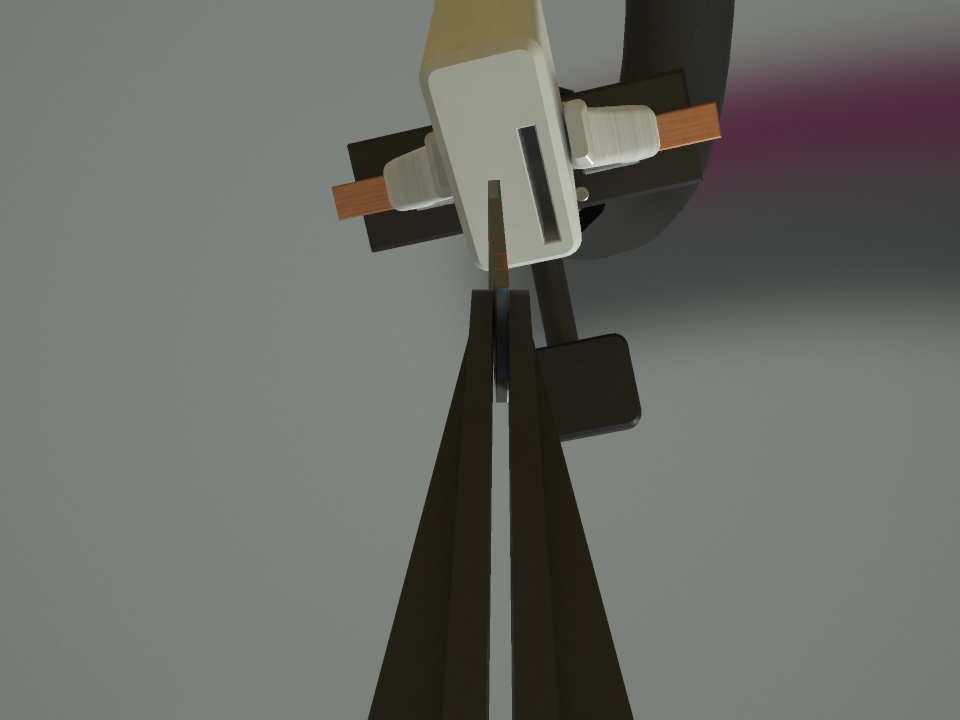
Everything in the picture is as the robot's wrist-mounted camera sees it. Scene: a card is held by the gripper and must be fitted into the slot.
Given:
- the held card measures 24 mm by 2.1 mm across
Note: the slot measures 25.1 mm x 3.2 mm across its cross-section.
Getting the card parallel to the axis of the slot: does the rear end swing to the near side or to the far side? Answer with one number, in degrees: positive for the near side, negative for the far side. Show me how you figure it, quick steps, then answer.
If it were straight, the card would be seen about 29° from end-on
It's seen about 33° from end-on
Its rear end leans 33 - 29 = 4° to the far side, so its leading end points to the near side
So: 4
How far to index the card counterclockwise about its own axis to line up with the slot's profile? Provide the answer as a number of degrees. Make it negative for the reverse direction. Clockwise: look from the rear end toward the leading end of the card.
13
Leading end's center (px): [493, 237]
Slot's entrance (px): [539, 187]
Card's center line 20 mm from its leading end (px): [498, 302]
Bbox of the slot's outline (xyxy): [517, 125, 560, 243]
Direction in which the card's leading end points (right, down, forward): [-0.03, -0.65, 0.76]
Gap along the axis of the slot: 15.8 mm
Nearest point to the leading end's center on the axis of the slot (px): [542, 225]
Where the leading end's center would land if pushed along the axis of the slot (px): [494, 198]
